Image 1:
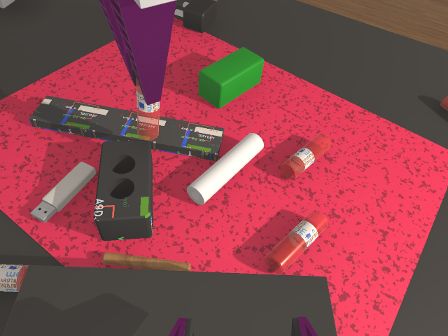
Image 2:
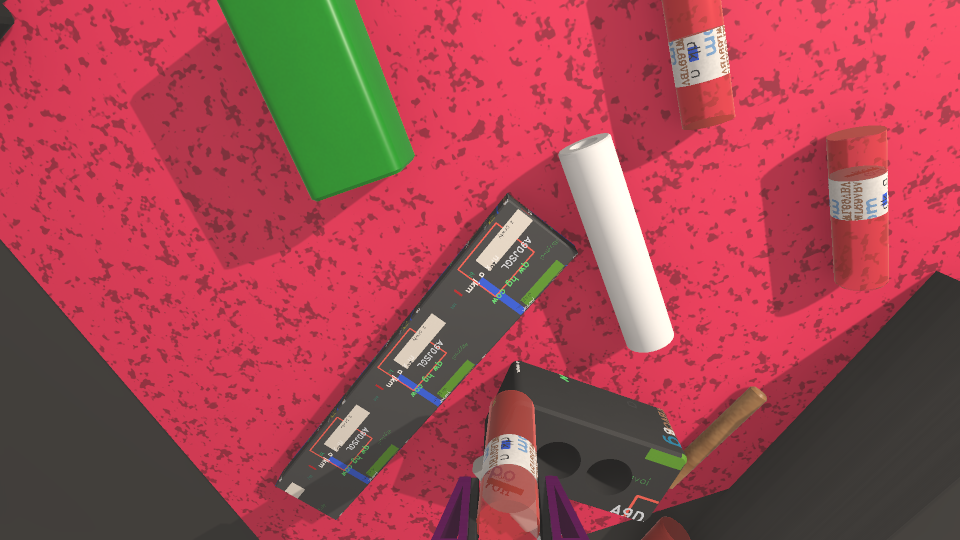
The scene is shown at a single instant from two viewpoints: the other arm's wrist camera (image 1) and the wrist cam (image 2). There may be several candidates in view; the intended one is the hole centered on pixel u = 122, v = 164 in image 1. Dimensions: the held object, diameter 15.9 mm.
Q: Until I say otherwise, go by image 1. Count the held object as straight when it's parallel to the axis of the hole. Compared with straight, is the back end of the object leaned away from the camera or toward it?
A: Away from the camera

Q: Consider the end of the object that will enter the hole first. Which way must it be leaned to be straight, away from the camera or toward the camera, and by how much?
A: Away from the camera, 4°

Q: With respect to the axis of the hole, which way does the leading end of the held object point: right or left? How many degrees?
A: 5 degrees left

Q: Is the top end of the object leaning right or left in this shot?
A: Right.

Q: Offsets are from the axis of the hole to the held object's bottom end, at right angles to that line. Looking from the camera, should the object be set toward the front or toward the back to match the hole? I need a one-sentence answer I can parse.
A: It should be set toward the front.

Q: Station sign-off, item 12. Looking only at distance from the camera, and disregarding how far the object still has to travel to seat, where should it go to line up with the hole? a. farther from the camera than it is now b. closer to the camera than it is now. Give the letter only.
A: b
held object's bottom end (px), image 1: (148, 134)
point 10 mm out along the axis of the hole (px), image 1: (120, 155)
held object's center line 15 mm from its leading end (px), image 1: (148, 119)
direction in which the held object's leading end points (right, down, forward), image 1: [-0.15, 0.69, 0.71]
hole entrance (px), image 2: (557, 460)
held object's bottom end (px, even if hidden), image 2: (511, 408)
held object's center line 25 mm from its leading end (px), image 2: (510, 452)
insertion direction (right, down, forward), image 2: [0.03, -0.36, 0.93]
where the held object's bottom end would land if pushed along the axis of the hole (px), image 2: (511, 402)
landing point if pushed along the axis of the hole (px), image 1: (148, 137)

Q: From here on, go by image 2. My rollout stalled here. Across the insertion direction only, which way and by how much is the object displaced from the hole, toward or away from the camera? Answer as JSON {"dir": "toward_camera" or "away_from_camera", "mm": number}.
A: {"dir": "toward_camera", "mm": 28.2}
